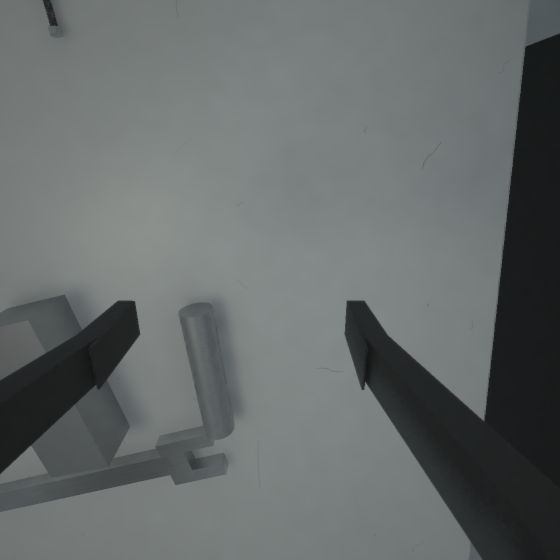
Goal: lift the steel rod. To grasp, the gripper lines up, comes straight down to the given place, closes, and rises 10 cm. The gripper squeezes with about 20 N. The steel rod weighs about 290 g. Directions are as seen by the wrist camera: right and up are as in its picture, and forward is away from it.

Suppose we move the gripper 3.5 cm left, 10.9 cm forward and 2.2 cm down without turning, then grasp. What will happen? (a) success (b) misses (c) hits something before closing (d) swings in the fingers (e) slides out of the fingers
a

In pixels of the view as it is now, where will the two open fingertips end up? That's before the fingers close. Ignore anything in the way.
(147, 333) and (265, 333)

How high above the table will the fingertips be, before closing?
0.7 cm
